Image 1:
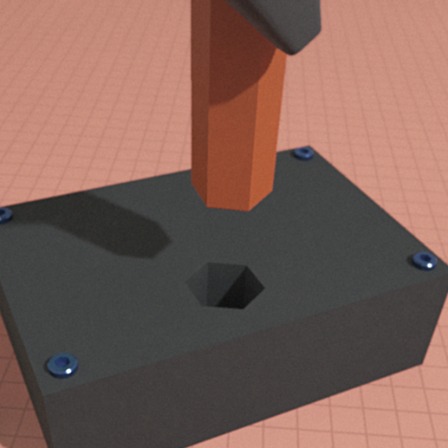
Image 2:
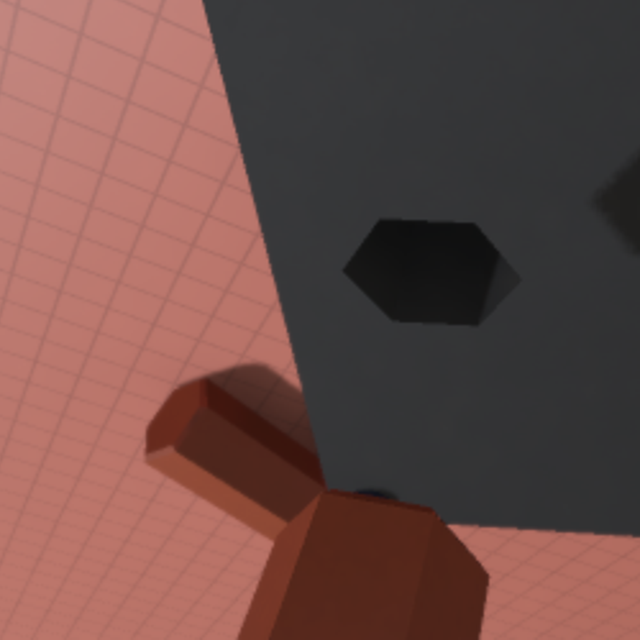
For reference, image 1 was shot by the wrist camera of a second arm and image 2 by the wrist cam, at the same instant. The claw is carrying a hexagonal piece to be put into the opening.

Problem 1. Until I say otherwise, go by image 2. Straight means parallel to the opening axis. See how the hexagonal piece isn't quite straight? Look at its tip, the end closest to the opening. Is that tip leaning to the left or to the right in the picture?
Right

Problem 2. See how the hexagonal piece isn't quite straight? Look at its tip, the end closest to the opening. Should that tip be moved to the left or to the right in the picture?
Left

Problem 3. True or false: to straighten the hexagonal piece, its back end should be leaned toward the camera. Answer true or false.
false

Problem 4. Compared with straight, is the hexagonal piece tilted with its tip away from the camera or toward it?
It's tilted with its tip away from the camera.

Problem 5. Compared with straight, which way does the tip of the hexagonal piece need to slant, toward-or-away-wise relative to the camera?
Toward the camera

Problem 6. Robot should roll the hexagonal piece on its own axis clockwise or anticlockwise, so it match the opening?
anticlockwise
